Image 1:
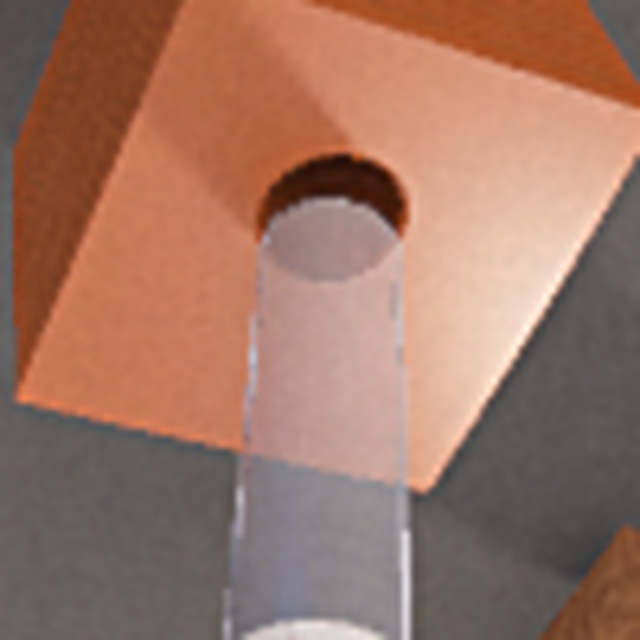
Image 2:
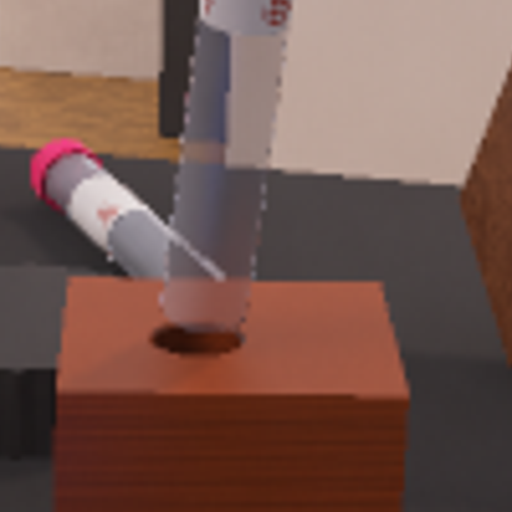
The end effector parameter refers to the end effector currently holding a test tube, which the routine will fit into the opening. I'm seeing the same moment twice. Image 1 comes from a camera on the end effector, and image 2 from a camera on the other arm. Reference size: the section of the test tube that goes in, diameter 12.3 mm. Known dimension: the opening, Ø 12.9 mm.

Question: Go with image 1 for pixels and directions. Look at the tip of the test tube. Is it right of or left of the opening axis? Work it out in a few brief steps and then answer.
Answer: Leading end at (330, 250), opening at (332, 219)
Gap along the axis ≈ 3.9 mm
Pushed straight in, it lands at (323, 224)
Its miss has a component of 10.9 px left
Scale that way ≈ 11.27 px/mm
Offset = 10.9 / 11.27 = 1.0 mm
So: Left
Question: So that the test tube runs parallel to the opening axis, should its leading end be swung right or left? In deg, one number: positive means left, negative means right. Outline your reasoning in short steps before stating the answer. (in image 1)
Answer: Leading end at (330, 250)
30 mm back along its center line: (322, 502)
If it were straight, that would be at (397, 496)
The difference has a component of 73.3 px left
At about 13.87 px/mm, that's 73.3 / 13.87 = 5.3 mm
Its rear end leans asin(5.3 / 30) = 10° that way, so its leading end points right
So: 10
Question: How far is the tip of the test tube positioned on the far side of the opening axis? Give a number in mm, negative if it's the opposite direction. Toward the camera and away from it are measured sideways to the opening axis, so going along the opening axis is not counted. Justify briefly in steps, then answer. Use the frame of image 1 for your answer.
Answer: Image 1: leading end at (330, 250), opening at (332, 219)
Image 2: leading end at (203, 313), opening at (197, 337)
Let g be the gap along the axis, d the offset away from image 1's camera, and s the offset to the right in image 1
s ≈ -1.0 mm
In image 1 it looks 2.6 mm out along the axis: 0.6 g + 0.8 d = 2.6
In image 2 it looks 3.4 mm out along the axis: 0.93 g + 0.23 d + 0.29 s = 3.4
Solving: g = 3.9 mm, d = 0.3 mm
So: 0.3
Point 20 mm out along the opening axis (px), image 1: (374, 366)
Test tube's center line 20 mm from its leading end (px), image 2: (220, 189)
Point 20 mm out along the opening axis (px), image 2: (202, 204)
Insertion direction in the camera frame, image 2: [-0.06, 0.97, 0.25]
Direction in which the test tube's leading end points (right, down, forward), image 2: [-0.16, 0.91, 0.39]
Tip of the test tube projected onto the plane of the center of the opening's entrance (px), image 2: (202, 339)
